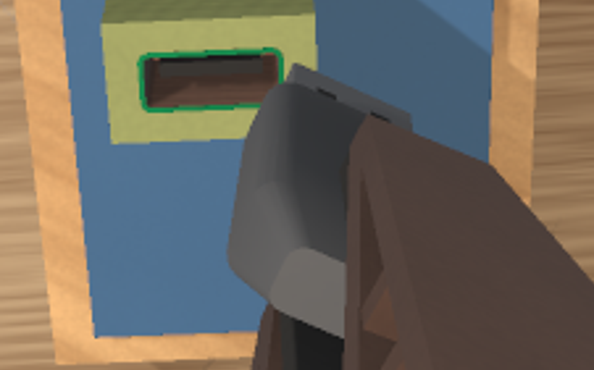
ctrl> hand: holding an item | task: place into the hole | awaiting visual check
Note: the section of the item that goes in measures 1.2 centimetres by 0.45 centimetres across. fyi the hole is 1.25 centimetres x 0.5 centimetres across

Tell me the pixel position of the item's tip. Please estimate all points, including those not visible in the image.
(342, 108)
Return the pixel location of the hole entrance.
(211, 80)
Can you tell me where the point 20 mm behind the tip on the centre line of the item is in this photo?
(343, 187)
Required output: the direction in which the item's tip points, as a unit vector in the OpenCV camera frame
[0.06, -0.37, 0.93]
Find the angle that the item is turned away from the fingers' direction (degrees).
6
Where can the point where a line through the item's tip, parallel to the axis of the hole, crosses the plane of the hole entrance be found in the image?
(341, 100)
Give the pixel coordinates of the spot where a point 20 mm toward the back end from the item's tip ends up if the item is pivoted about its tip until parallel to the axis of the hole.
(358, 206)
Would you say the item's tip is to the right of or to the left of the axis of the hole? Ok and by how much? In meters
0.012 m right
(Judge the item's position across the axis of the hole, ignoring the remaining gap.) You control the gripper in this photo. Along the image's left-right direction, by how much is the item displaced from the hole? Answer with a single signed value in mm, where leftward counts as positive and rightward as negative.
-12 mm
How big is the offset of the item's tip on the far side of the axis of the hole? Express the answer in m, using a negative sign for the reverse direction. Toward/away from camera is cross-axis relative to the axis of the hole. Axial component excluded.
0.003
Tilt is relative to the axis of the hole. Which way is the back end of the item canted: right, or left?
It's canted left.
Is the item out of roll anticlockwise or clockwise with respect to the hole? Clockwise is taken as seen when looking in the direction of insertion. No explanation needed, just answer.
Clockwise
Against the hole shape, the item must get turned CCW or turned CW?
CCW
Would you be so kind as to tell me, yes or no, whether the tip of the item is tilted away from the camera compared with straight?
Yes
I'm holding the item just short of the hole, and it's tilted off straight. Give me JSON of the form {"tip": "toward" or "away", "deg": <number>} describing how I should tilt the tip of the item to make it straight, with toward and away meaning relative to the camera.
{"tip": "toward", "deg": 5}
